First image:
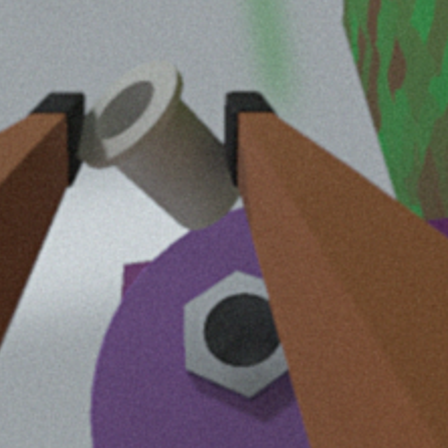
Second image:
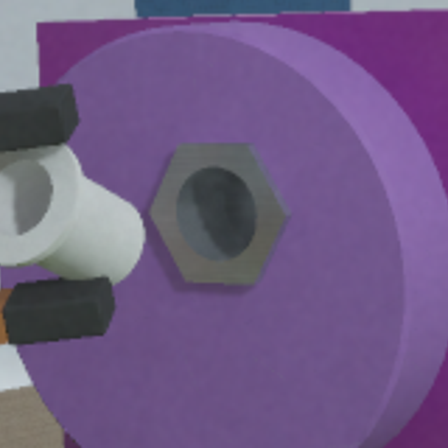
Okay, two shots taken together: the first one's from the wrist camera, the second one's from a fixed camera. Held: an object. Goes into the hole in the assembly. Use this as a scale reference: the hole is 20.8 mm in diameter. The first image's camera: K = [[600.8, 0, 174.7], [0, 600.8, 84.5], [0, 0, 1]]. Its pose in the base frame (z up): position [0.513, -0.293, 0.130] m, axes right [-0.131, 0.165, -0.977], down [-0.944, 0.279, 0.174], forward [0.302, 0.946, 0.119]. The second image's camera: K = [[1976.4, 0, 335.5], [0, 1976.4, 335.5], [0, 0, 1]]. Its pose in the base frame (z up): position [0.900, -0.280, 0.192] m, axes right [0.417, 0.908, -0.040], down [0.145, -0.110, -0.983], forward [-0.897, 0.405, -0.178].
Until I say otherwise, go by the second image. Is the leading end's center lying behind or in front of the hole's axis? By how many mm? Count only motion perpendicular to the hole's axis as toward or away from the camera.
3.5 mm in front

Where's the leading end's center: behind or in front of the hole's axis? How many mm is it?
3.5 mm in front

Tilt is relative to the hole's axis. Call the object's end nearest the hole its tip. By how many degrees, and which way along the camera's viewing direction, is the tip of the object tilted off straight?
6° away from the camera

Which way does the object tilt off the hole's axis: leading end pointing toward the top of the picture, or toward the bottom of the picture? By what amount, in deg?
24 deg down

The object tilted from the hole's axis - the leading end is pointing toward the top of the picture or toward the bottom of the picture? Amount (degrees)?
24 deg down
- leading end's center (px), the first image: (208, 191)
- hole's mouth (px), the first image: (242, 328)
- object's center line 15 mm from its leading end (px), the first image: (166, 150)
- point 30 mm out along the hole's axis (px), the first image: (223, 255)
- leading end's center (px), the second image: (102, 243)
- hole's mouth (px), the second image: (216, 214)
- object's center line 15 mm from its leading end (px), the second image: (59, 220)
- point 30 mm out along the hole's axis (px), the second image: (138, 232)
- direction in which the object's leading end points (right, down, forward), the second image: [0.44, 0.26, 0.86]
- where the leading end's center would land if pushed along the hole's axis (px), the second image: (229, 214)
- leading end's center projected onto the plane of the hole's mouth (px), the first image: (241, 316)

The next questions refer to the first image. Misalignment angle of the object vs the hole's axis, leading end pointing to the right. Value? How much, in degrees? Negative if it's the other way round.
25

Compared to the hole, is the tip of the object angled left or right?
Right.
